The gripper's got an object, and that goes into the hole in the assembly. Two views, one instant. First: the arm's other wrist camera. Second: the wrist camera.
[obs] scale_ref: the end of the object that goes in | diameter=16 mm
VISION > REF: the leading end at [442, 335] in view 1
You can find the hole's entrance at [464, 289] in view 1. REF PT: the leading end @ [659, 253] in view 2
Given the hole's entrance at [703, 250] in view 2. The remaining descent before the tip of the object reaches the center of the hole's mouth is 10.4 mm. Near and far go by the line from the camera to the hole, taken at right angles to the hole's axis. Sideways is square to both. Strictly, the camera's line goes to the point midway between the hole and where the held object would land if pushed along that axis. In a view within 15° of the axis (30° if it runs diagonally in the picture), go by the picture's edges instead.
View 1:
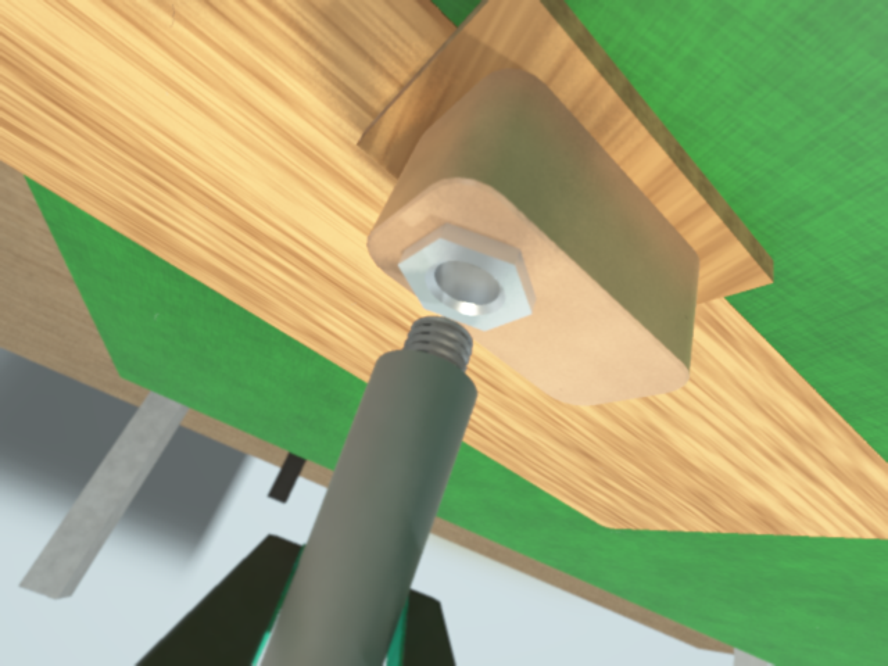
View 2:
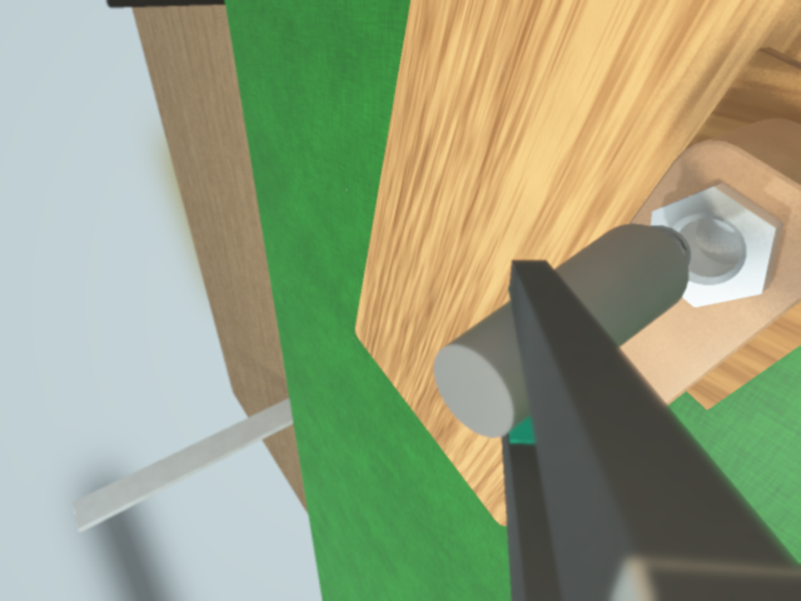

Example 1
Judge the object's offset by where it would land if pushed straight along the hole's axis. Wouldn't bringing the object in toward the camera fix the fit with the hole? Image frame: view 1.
Yes
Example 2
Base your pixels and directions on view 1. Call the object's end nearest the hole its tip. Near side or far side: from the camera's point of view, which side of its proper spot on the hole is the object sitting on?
Far side
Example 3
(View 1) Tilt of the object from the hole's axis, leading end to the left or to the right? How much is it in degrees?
1° left
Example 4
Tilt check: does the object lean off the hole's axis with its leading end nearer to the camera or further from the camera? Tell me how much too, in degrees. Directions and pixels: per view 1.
5° further
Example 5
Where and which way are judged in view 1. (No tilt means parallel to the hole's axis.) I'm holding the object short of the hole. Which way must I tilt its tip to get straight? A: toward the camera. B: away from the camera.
A
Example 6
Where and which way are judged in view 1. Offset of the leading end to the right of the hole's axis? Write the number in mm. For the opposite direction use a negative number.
-0.9
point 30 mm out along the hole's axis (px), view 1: [423, 398]
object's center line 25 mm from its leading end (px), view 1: [409, 426]
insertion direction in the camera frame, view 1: [0.31, -0.81, 0.50]
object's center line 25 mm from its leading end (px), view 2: [614, 286]
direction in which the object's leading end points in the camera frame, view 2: [0.74, -0.38, 0.56]
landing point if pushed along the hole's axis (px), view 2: [679, 242]
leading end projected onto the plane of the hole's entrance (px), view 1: [455, 301]
